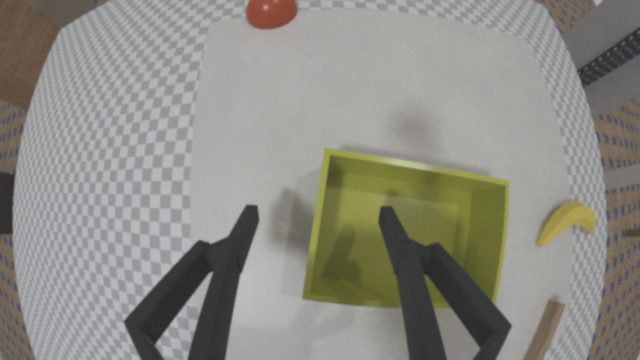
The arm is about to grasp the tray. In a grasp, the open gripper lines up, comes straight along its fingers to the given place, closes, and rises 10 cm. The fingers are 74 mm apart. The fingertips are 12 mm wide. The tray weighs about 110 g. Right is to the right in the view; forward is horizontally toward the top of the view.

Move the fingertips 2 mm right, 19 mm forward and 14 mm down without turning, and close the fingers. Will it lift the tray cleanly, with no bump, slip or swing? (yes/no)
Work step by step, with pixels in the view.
Open fingertips: (267, 185) and (377, 187)
Their height above the table: 32 mm
Way in: clear.
The fingers overlap it by 27 mm from their tips.
Width at the pads: 6 mm
Once gripped, the pads press on it head-on.
Weight: about 110 g
Center of mass: (407, 234)
The pads can hold that.
Answer: yes

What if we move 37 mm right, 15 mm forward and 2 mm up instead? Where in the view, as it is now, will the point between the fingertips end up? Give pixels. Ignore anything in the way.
(378, 189)

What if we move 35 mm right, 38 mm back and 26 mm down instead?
(367, 266)

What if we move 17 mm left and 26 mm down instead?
(295, 214)

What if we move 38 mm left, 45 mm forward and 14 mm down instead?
(263, 149)

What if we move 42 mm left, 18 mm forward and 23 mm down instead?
(260, 189)

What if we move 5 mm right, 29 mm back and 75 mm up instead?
(336, 303)
